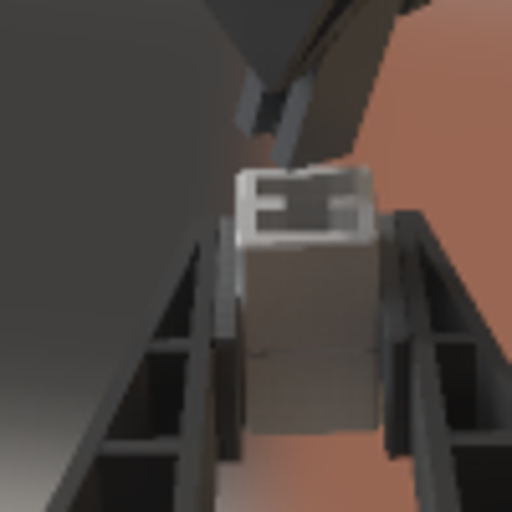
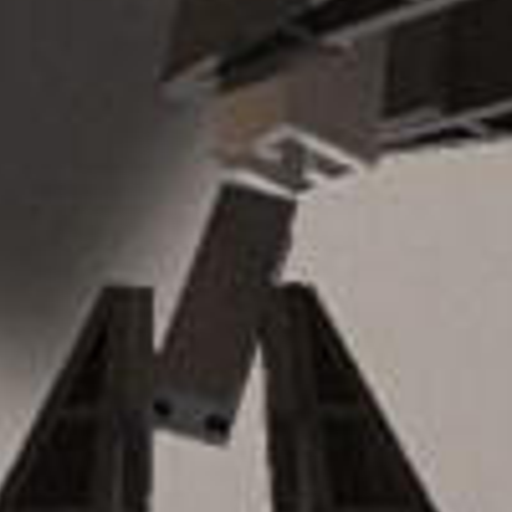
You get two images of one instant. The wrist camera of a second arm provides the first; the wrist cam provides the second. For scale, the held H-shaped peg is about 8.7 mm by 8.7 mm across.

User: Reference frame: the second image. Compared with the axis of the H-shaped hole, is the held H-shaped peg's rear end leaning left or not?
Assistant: Yes
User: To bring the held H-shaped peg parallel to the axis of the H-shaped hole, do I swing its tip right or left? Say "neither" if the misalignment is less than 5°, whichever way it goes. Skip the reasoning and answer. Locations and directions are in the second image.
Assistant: Left
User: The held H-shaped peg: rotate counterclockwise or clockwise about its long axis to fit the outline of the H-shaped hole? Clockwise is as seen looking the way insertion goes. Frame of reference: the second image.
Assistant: Clockwise
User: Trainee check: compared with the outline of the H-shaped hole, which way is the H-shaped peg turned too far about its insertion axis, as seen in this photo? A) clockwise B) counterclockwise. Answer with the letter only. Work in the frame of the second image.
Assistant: B
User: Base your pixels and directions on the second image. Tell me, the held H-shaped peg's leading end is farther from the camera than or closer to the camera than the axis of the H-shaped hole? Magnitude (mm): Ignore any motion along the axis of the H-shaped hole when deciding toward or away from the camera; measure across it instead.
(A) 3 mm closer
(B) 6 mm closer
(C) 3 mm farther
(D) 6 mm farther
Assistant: D
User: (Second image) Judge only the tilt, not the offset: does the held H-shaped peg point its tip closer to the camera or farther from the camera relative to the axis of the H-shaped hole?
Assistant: Farther
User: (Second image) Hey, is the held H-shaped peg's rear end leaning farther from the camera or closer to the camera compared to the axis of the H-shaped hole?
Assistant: Closer
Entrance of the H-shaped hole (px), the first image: [306, 203]
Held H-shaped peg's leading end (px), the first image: [292, 138]
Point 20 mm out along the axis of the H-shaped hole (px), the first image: [301, 22]
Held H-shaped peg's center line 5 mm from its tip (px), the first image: [304, 98]
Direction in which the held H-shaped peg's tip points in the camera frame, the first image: [-0.23, 0.83, 0.51]
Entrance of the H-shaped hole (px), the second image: [292, 166]
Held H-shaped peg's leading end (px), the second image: [257, 213]
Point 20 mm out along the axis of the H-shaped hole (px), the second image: [276, 338]
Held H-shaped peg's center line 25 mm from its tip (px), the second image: [193, 398]
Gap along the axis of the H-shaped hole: 3 mm
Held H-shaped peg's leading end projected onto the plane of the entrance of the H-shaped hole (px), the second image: [260, 187]
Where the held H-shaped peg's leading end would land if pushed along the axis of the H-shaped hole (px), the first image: [293, 165]
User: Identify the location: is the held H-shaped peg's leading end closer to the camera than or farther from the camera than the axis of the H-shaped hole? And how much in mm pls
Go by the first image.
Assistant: Farther, 7 mm
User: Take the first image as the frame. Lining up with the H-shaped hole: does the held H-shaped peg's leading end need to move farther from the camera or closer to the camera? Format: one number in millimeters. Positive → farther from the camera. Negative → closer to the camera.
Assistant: -7
